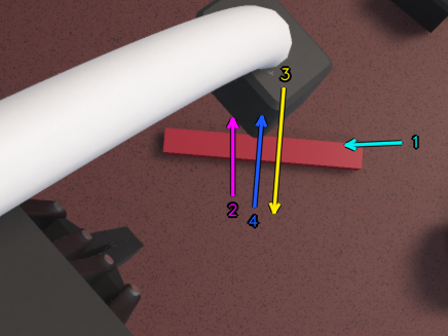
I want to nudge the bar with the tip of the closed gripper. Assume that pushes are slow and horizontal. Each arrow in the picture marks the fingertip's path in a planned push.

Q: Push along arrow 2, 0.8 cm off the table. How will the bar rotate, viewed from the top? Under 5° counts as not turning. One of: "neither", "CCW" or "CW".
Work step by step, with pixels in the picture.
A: The push goes from [232, 195] to [232, 119].
In the picture, it goes mostly up.
The center of mass is at [262, 149].
The push's line passes left of the center of mass.
Pushing up, left of the center of mass, turns it clockwise.
Answer: CW
